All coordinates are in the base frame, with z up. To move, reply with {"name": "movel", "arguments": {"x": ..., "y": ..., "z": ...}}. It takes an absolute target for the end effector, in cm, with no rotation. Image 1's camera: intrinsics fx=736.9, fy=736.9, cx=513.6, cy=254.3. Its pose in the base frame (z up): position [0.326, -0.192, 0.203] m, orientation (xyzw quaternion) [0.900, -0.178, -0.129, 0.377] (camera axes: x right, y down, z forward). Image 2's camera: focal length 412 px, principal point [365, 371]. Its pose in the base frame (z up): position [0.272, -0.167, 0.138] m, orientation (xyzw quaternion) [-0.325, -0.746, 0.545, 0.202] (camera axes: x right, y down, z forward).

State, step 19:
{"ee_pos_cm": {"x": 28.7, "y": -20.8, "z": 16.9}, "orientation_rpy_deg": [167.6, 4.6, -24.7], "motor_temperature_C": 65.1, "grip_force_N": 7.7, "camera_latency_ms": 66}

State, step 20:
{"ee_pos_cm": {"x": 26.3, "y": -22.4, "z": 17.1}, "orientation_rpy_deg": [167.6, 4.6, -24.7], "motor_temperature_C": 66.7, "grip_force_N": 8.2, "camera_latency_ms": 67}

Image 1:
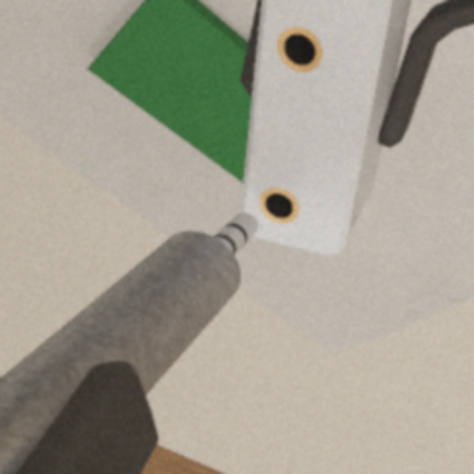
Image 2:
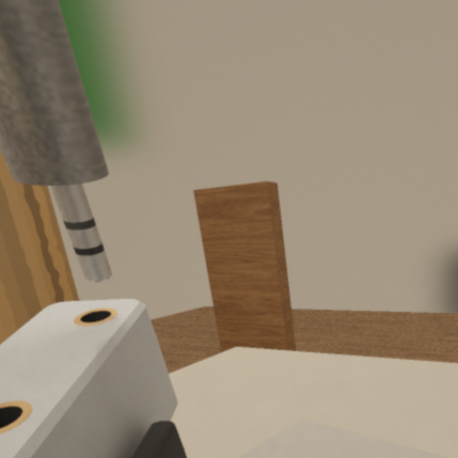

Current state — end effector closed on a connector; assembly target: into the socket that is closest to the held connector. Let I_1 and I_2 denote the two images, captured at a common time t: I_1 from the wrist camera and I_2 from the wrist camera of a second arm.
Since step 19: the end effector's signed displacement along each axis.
{"x": -2.4, "y": -1.6, "z": 0.2}

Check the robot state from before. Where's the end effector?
{"x": 26.3, "y": -22.4, "z": 17.1}

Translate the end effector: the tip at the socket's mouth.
{"name": "movel", "arguments": {"x": 26.4, "y": -22.7, "z": 16.5}}
